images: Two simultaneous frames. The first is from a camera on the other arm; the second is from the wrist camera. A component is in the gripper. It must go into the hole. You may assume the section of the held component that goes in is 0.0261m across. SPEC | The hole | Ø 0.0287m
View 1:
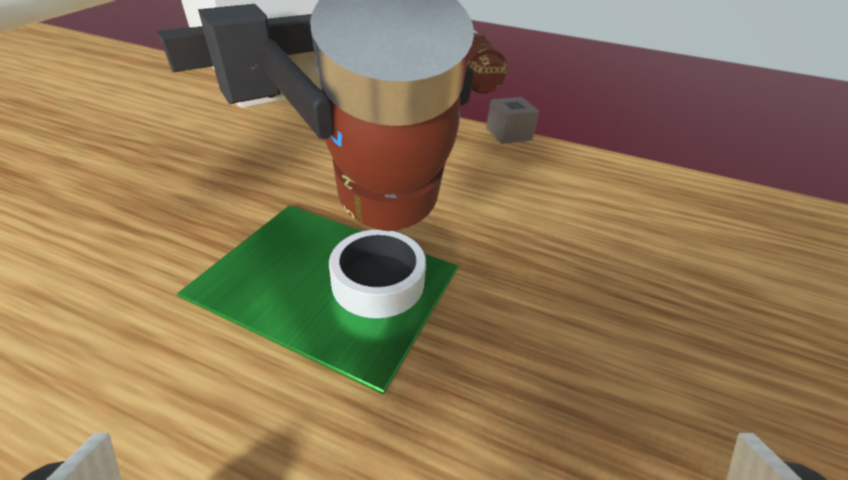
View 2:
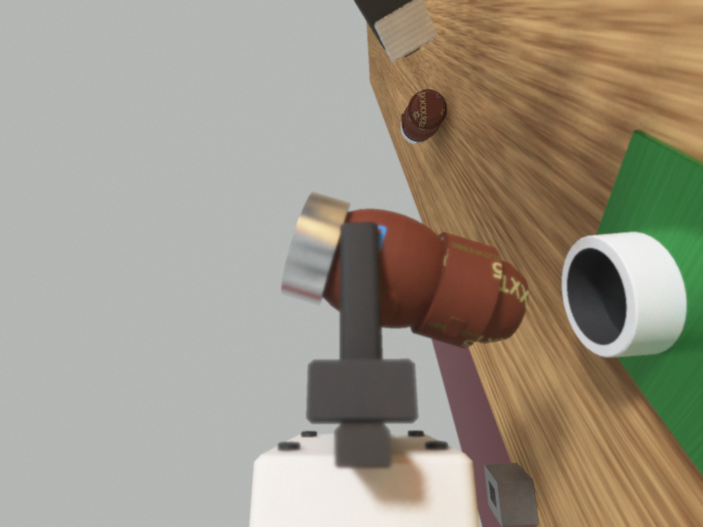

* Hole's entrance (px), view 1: (378, 259)
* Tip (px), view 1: (388, 204)
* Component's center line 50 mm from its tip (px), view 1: (391, 91)
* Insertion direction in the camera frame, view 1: [-0.06, 0.76, 0.64]
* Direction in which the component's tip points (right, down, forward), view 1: [-0.09, 0.46, 0.88]
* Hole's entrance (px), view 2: (593, 295)
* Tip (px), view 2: (509, 307)
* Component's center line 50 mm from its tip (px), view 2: (354, 260)
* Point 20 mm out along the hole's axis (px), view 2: (524, 301)
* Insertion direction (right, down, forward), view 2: [1.00, -0.09, -0.03]
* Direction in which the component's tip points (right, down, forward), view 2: [0.96, 0.29, 0.02]
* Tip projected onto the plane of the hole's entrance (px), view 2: (585, 300)
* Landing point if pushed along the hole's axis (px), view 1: (387, 254)
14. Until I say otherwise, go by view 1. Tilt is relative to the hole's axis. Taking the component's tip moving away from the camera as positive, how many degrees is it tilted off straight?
22°
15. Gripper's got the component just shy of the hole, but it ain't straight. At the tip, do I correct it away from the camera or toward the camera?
Toward
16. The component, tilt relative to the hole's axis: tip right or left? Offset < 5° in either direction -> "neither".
neither
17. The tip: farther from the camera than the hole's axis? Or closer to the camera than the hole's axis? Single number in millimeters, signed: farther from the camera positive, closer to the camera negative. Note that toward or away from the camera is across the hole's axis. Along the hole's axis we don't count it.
2.4
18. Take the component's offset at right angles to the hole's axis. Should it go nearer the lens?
Yes
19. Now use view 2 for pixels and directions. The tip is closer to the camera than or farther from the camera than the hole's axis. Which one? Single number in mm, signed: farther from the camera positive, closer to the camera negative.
4.1
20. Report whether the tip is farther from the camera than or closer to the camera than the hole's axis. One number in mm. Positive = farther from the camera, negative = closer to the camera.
4.1
